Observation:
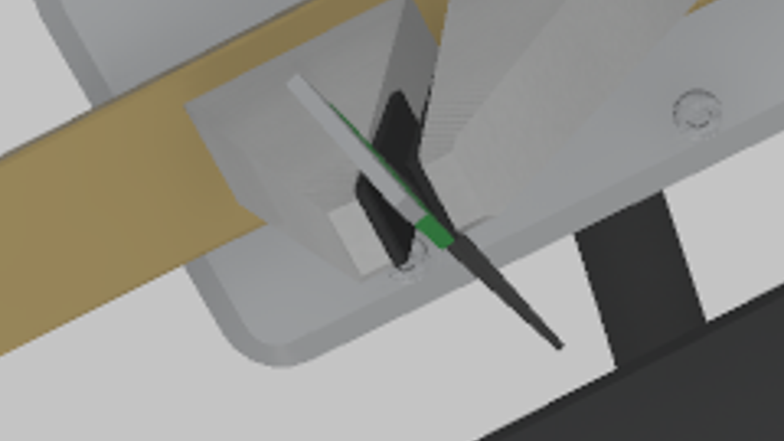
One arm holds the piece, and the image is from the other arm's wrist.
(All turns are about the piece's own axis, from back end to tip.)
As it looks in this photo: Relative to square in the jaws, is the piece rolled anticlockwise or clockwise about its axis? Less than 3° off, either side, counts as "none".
Anticlockwise
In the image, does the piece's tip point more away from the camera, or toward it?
Toward
